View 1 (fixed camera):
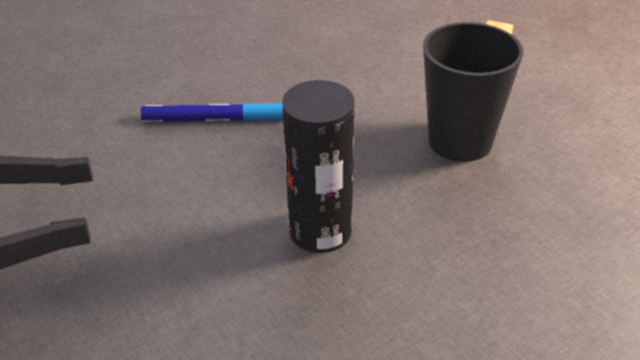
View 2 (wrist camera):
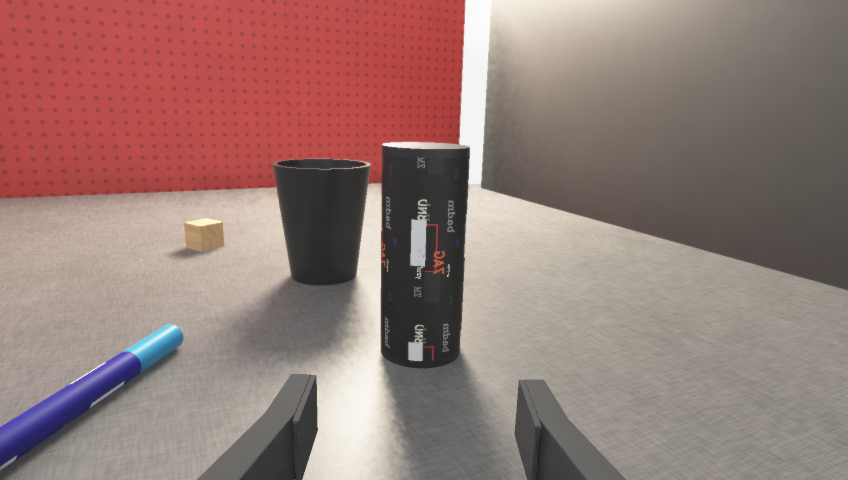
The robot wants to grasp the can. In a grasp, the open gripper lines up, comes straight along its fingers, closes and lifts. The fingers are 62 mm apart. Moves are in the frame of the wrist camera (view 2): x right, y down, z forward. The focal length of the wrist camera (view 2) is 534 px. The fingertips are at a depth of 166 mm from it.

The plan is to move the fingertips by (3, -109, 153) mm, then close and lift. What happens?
It's held firmly, and lifts cleanly.

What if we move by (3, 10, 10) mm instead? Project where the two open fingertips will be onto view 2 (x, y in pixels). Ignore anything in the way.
(333, 423) and (520, 427)

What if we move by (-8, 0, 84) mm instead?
(336, 348) and (468, 351)
